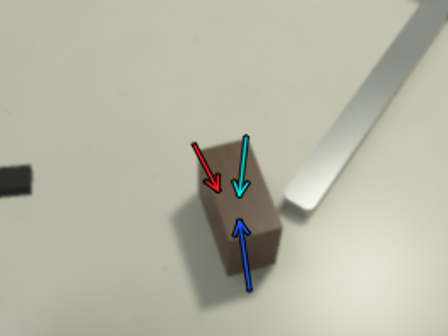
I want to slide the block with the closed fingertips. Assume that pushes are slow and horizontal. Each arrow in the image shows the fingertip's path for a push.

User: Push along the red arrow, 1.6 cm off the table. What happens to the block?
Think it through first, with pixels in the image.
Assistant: The push goes from (194, 144) to (218, 190).
In the image, it goes mostly down.
The center of mass is at (237, 208). Projected to the push's height, it's at (236, 215).
The push's line passes through the center of mass.
Pushing down, through the center of mass, slides it with almost no turn.
Answer: It slides along with almost no turn.
